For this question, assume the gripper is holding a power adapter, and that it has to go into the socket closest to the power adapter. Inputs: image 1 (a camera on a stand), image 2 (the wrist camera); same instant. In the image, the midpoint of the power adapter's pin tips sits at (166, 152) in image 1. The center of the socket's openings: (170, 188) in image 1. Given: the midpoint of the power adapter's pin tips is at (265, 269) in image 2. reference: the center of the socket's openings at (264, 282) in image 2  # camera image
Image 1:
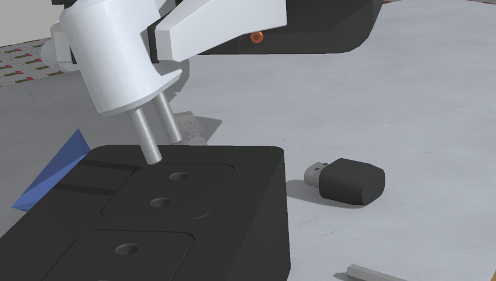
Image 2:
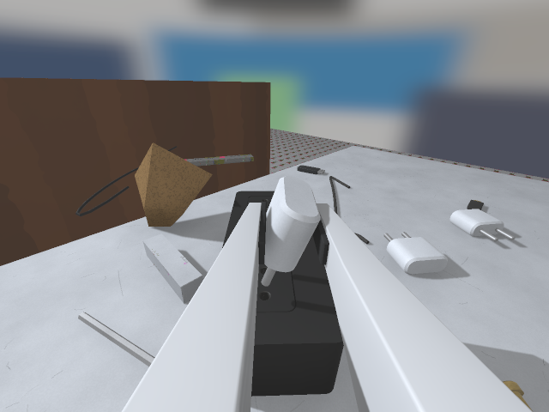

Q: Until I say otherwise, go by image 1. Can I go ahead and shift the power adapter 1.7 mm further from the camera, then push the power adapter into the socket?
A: No. That move goes the wrong way. Swing the power adapter's top 15.6 degrees to the right and 9.5 degrees nearer to the camera, pivoting on its tip. Move the power adapter 1.7 mm nearer to the camera. Then guide it straight in.

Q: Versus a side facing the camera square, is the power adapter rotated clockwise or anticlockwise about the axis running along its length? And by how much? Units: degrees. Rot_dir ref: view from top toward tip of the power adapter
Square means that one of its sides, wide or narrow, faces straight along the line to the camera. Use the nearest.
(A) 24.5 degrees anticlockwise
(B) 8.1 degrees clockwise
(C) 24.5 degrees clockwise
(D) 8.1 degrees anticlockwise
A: C

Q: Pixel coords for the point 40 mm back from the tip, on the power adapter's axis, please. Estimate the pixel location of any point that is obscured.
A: (113, 22)

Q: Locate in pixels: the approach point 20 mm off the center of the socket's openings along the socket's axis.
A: (163, 124)

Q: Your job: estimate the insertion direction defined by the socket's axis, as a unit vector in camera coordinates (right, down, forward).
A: [0.07, 0.94, 0.34]

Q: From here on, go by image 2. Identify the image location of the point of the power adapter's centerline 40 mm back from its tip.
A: (292, 208)

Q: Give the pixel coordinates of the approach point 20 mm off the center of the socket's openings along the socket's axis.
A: (264, 253)

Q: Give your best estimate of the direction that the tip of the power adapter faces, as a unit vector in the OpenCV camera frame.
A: [-0.33, 0.82, 0.48]

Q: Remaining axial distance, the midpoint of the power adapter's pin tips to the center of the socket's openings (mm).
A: 10.8 mm

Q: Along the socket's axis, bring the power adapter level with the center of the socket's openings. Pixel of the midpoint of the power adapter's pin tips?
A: (265, 284)

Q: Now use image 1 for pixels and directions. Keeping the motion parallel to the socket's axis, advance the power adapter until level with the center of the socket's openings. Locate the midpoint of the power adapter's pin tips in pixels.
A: (170, 186)

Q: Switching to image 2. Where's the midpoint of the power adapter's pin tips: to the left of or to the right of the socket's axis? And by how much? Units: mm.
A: Right, 0.5 mm
